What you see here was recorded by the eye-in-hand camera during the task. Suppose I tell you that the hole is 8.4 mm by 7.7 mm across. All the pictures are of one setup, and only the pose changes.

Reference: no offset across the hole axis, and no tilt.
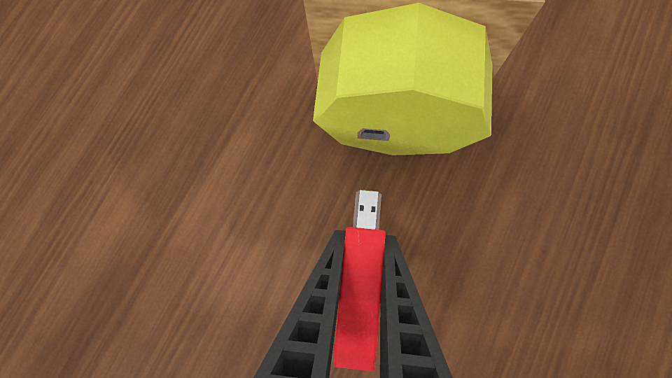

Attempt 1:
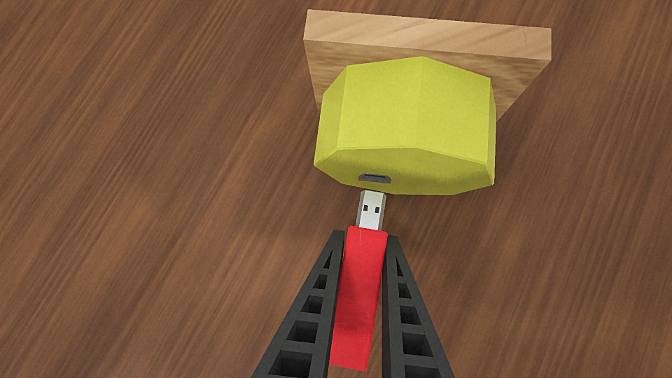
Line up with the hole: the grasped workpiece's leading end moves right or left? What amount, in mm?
0 mm
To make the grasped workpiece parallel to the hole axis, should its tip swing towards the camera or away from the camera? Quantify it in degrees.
0°
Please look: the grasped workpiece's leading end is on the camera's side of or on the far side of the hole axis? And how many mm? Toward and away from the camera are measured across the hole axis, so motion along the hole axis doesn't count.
Camera's side, 1 mm
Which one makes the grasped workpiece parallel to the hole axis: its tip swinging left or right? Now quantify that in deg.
Left, 3°
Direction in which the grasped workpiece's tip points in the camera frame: [0.18, -0.96, 0.23]

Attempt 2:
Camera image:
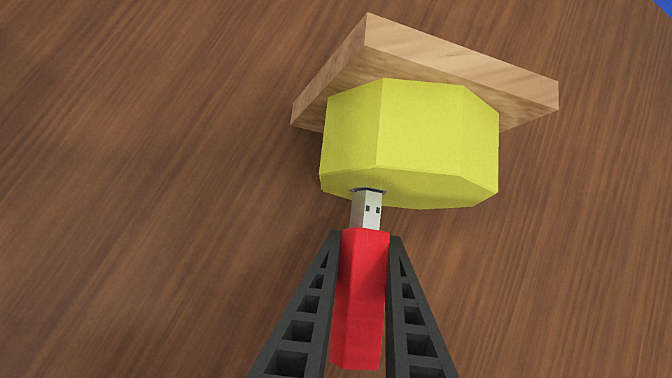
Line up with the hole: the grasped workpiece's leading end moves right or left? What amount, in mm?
0 mm
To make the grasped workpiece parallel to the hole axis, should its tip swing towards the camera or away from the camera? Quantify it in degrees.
0°
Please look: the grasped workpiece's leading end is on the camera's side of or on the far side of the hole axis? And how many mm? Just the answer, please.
0 mm
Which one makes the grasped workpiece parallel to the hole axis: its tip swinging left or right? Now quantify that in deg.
0°
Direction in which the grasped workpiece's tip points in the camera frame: [0.11, -0.97, 0.24]

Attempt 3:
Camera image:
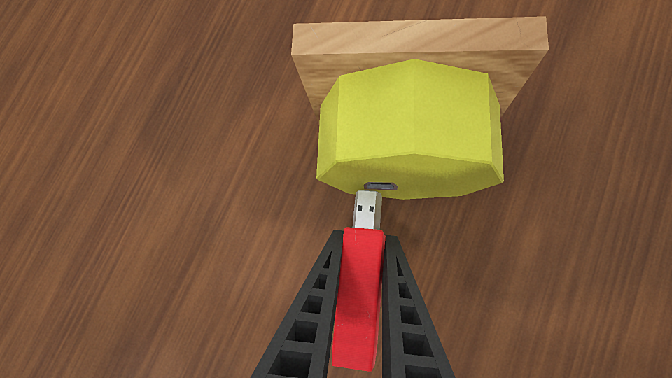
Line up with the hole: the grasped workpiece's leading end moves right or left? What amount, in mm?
Right, 4 mm
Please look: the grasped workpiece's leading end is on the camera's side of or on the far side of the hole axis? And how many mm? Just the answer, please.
0 mm
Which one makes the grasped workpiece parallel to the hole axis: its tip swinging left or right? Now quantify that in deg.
Left, 3°
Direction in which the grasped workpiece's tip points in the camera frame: [0.10, -0.97, 0.23]

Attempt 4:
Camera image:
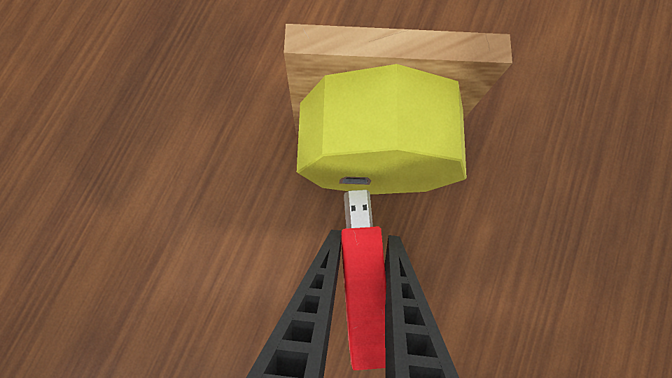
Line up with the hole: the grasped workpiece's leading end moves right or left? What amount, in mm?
Left, 1 mm
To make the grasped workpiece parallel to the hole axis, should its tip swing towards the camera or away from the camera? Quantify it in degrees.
Towards, 1°
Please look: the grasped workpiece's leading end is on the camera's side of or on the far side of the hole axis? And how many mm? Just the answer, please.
Camera's side, 7 mm
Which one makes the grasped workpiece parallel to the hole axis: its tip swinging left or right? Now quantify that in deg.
Right, 6°
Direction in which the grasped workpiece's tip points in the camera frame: [-0.07, -0.96, 0.26]

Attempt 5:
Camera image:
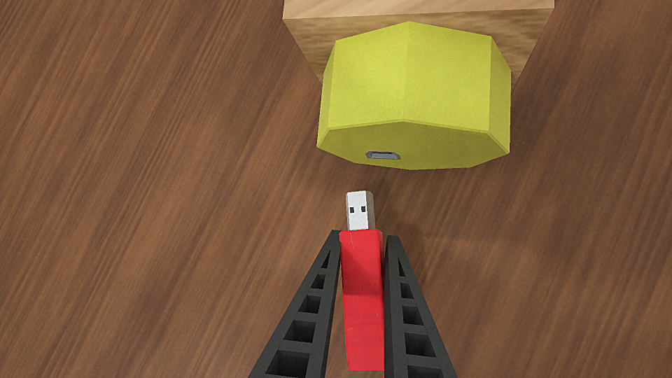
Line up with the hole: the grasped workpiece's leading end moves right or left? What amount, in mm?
Right, 7 mm
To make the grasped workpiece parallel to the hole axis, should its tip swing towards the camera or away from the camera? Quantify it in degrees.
Towards, 1°
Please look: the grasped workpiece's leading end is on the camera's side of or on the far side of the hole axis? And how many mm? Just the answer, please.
Far side, 3 mm
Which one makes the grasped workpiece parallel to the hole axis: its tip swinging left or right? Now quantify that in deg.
Right, 8°
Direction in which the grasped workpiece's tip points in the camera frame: [-0.06, -0.98, 0.20]
